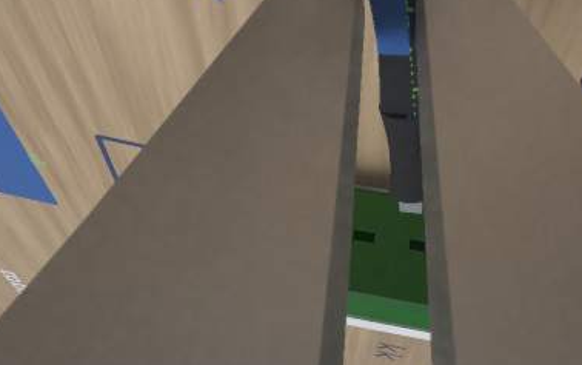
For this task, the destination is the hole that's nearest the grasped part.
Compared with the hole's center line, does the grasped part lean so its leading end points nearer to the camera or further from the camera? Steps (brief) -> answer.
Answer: If it were straight, the grasped part would be seen about 29° from end-on
It's seen about 34° from end-on
Its back end leans 34 - 29 = 5° further from the camera, so its leading end points nearer to the camera
So: nearer
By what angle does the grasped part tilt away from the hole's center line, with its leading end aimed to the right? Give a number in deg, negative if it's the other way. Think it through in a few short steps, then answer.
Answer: Leading end at (411, 209)
50 mm back along its center line: (394, 19)
If it were straight, that would be at (421, 39)
The difference has a component of 29.0 px to the left
At about 6.32 px/mm, that's 29.0 / 6.32 = 4.6 mm
Its back end leans asin(4.6 / 50) = 5° that way, so its leading end points to the right
So: +5
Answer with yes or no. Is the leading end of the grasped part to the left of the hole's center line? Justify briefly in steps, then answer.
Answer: Leading end at (411, 209), hole at (420, 245)
Gap along the axis ≈ 22.5 mm
Pushed straight in, it lands at (408, 257)
Its miss has a component of 10.9 px to the left
Scale that way ≈ 4.11 px/mm
Offset = 10.9 / 4.11 = 2.7 mm
So: yes
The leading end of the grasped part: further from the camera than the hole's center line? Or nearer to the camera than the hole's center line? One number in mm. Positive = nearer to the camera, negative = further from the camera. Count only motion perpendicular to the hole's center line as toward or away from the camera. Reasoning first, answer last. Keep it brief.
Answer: Leading end at (411, 209), hole at (420, 245)
Gap along the axis ≈ 22.5 mm
Pushed straight in, it lands at (408, 257)
Its miss has a component of 13.5 px nearer to the camera
Scale that way ≈ 4.22 px/mm
Offset = 13.5 / 4.22 = 3.2 mm
So: +3.2
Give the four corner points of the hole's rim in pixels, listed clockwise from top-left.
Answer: (410, 238), (432, 242), (431, 252), (408, 248)
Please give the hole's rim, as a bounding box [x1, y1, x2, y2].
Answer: [408, 238, 432, 252]
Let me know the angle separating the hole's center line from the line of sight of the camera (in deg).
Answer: 25 degrees
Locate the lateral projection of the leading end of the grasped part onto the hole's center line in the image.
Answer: (424, 196)
